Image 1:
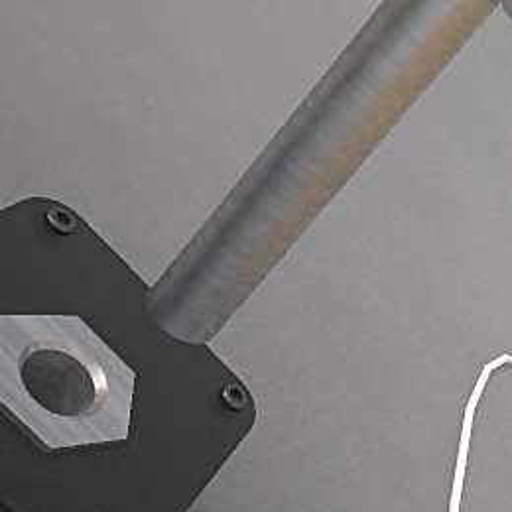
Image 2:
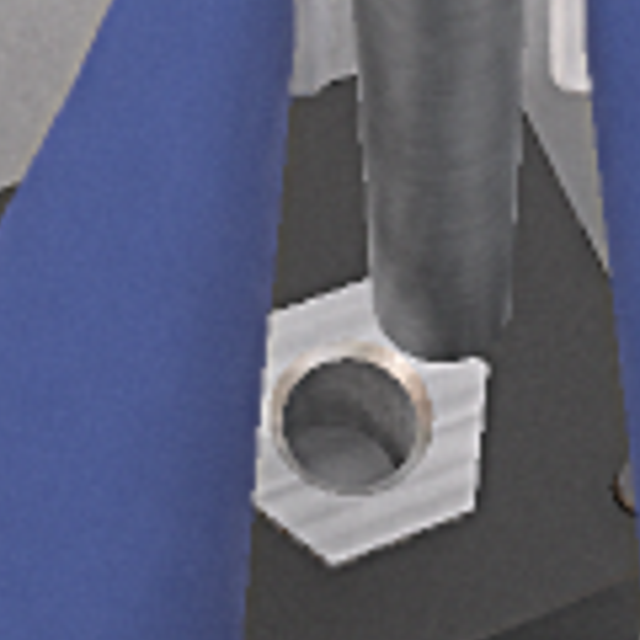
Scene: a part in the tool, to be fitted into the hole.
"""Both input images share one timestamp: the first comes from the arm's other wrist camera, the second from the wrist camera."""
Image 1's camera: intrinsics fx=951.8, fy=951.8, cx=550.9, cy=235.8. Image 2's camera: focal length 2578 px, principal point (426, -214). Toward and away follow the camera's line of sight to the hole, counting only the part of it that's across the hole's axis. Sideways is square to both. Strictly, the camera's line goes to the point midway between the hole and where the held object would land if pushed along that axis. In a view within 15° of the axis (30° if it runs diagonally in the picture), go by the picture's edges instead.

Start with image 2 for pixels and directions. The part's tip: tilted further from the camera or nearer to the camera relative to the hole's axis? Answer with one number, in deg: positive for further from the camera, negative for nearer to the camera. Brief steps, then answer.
Tip at (442, 296)
30 mm back along its center line: (440, 86)
If it were straight, that would be at (509, 70)
The difference has a component of 31.7 px nearer to the camera
At about 14.98 px/mm, that's 31.7 / 14.98 = 2.1 mm
Its rear end leans asin(2.1 / 30) = 4° that way, so its tip points further from the camera
=> +4
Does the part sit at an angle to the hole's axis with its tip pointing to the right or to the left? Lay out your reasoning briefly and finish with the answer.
Tip at (442, 296)
30 mm back along its center line: (440, 86)
If it were straight, that would be at (509, 70)
The difference has a component of 62.8 px to the left
At about 17.44 px/mm, that's 62.8 / 17.44 = 3.6 mm
Its rear end leans asin(3.6 / 30) = 7° that way, so its tip points to the right
=> right
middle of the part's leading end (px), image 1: (182, 313)
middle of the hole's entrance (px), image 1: (64, 377)
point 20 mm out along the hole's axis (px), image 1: (163, 291)
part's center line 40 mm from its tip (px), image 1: (383, 71)
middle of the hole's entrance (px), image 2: (351, 416)
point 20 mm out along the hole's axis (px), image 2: (381, 298)
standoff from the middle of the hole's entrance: 20.9 mm
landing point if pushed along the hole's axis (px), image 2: (405, 420)
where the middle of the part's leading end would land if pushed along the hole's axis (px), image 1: (77, 404)
